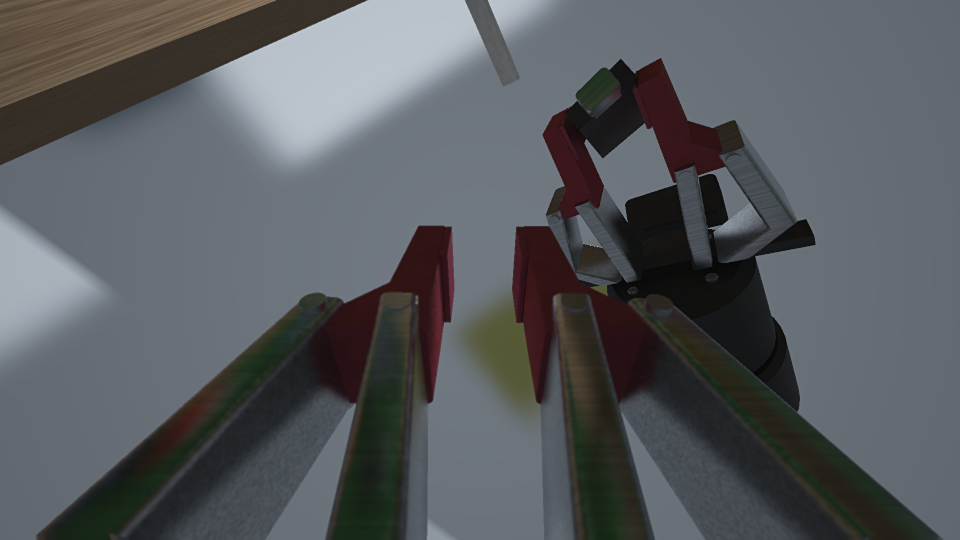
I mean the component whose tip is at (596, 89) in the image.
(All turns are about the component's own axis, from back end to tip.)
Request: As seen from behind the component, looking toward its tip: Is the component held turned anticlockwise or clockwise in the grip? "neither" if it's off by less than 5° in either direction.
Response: Clockwise
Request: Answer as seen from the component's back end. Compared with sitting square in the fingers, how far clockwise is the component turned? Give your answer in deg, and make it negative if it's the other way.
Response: 22
